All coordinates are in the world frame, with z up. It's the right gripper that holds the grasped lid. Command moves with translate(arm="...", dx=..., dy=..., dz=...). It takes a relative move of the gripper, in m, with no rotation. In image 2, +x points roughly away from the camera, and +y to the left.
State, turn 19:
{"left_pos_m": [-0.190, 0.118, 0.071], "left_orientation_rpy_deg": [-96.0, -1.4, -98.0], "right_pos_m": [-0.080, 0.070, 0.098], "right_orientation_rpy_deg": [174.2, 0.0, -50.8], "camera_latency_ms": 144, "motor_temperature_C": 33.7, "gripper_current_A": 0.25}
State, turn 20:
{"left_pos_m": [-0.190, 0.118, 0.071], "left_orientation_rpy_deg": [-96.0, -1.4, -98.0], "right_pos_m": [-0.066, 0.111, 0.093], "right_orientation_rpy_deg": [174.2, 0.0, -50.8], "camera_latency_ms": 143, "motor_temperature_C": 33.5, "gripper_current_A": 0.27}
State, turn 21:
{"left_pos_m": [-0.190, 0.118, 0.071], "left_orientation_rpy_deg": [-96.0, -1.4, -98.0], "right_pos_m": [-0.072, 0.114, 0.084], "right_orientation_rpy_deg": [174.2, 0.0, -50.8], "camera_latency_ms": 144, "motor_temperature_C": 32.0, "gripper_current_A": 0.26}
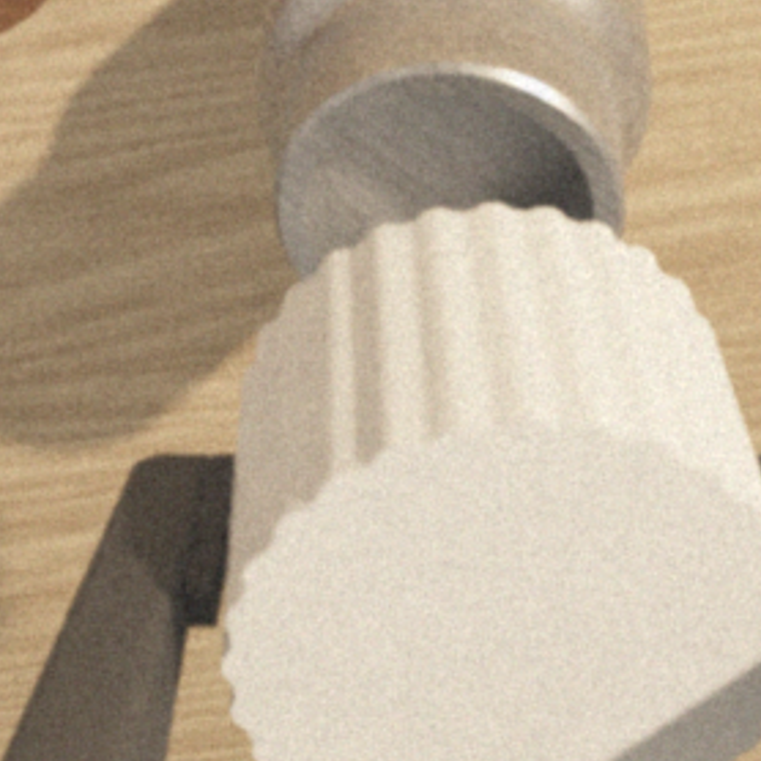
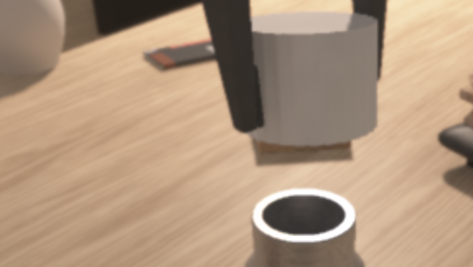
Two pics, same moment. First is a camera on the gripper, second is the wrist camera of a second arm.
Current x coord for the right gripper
-0.072 m

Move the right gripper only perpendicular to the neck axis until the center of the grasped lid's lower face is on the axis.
translate(arm="right", dx=-0.002, dy=0.003, dz=0.000)

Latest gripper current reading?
0.26 A

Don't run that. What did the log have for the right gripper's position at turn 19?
[-0.080, 0.070, 0.098]

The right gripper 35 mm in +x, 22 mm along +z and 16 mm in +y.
translate(arm="right", dx=0.035, dy=0.016, dz=0.022)
